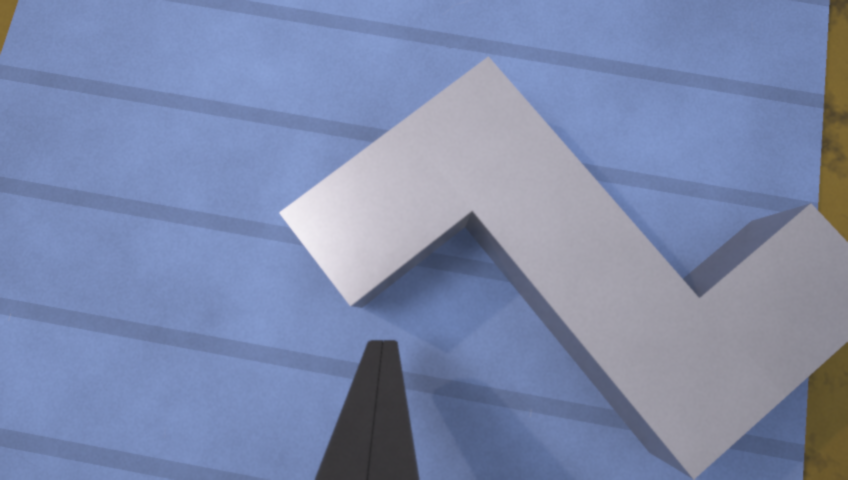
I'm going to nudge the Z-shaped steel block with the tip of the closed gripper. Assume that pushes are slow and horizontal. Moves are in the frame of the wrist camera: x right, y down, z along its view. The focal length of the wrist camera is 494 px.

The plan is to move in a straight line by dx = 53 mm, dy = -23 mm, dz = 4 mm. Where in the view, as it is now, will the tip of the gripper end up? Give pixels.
[590, 259]

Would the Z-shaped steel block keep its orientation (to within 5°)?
Yes
